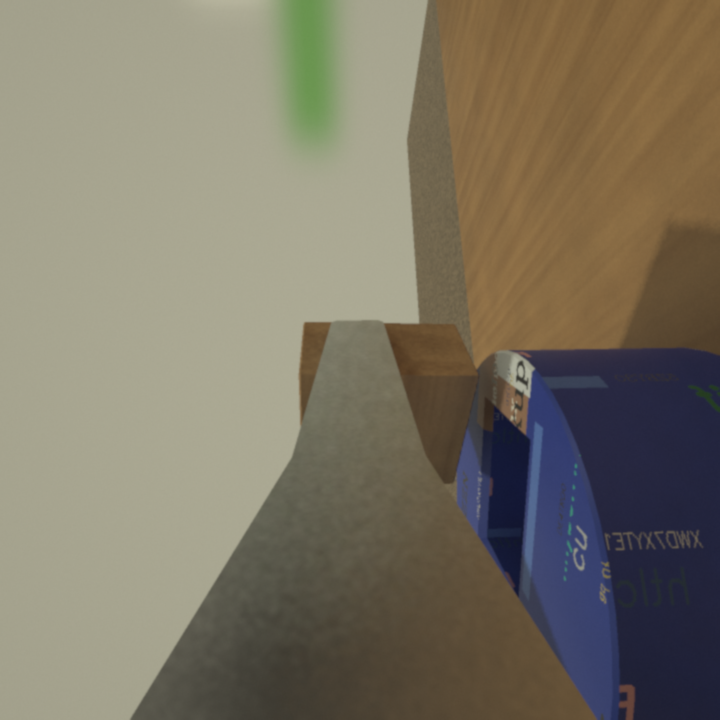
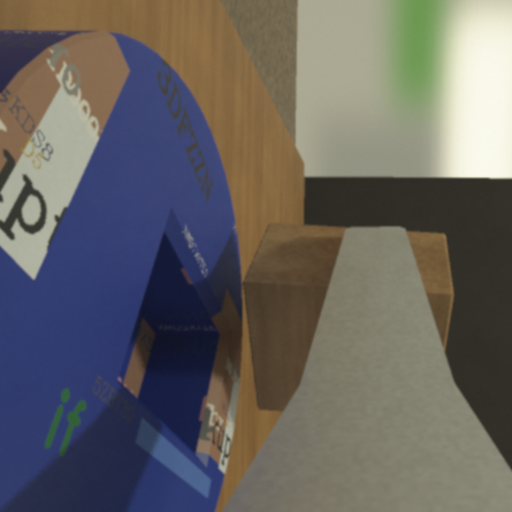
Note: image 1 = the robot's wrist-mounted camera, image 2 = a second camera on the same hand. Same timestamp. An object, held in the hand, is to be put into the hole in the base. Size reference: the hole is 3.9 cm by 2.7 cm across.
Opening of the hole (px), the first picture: (499, 498)
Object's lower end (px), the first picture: (454, 403)
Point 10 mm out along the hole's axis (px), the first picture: (458, 499)
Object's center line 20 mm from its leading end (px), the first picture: (382, 403)
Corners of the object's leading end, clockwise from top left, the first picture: (455, 326), (479, 376), (454, 481), (437, 424)
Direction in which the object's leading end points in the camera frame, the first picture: [1.00, 0.01, 0.09]
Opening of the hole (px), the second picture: (190, 349)
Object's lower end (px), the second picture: (262, 316)
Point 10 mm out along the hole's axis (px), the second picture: (245, 349)
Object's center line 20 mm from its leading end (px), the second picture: (348, 321)
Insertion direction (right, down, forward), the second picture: [-1.00, 0.00, -0.01]
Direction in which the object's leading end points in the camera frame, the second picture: [-1.00, -0.06, -0.01]
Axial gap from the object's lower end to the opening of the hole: 7 mm
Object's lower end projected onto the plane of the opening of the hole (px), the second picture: (231, 316)
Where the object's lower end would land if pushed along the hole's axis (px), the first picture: (481, 403)
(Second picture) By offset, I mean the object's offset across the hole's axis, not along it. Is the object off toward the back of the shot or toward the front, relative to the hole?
Toward the back
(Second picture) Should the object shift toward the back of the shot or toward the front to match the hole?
Toward the front
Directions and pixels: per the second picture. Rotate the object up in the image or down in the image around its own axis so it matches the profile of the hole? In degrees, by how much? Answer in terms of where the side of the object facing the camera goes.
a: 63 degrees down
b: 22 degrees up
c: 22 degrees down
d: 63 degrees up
c
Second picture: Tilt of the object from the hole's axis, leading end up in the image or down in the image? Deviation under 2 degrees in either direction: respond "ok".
Up
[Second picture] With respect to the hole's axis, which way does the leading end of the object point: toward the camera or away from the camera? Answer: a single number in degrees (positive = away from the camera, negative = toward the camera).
0
